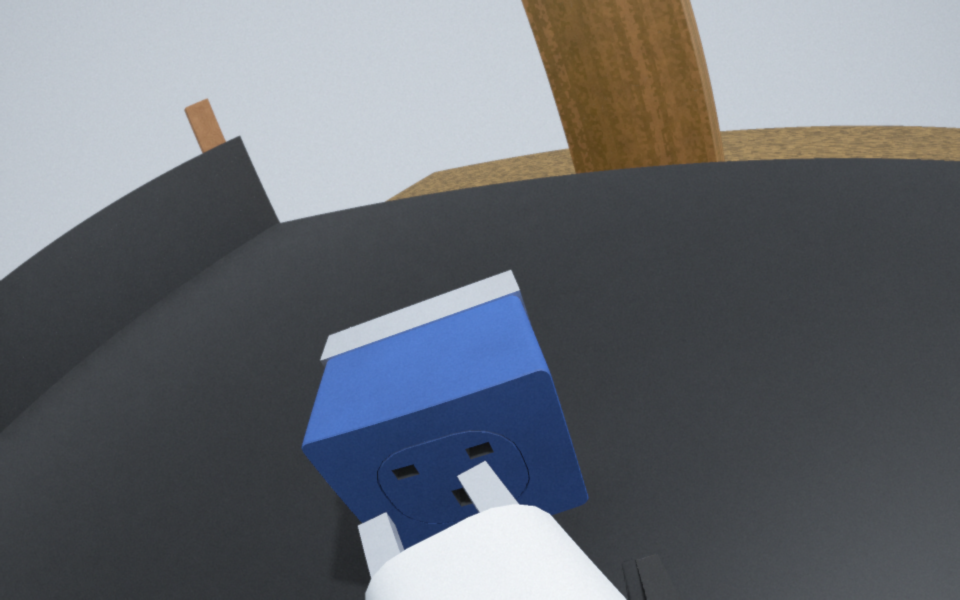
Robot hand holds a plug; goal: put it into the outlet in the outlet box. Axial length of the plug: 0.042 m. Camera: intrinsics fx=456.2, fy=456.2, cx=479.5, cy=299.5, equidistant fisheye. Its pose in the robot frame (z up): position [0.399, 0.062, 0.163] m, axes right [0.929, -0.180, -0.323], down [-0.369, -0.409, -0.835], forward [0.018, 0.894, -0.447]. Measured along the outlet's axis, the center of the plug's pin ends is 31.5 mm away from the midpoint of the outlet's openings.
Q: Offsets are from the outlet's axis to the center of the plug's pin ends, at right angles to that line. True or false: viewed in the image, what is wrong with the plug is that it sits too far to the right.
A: False
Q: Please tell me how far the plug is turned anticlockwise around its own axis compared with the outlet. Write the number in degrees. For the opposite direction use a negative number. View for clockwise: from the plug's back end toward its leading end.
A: -1
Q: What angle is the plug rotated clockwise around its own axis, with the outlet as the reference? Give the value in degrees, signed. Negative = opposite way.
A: 1
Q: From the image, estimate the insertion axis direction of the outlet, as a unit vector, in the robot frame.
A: [0.08, 1.00, 0.00]
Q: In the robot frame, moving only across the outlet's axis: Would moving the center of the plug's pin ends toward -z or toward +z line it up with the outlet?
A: -z
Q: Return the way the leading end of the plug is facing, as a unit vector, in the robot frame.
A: [-0.25, 0.96, -0.12]
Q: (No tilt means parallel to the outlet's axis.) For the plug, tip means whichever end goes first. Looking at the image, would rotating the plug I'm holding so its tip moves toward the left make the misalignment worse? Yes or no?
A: Yes
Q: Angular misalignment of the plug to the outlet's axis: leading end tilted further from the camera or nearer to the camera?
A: Further
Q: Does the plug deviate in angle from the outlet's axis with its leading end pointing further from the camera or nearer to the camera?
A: Further
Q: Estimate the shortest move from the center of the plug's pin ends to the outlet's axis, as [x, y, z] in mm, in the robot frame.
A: [-3.5, 0.3, -20.9]
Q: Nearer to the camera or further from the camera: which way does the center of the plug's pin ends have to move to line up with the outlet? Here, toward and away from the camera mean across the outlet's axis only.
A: Further
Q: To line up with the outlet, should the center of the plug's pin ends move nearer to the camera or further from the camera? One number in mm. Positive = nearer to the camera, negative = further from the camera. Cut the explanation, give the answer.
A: -21
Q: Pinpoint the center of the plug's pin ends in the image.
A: (443, 529)
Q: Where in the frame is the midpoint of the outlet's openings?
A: (454, 482)
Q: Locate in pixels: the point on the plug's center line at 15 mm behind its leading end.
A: (468, 577)
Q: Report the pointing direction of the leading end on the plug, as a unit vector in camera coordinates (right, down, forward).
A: [-0.36, -0.20, 0.91]
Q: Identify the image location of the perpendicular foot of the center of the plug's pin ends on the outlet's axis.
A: (462, 575)
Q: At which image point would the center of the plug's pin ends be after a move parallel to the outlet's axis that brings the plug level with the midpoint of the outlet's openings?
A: (438, 430)
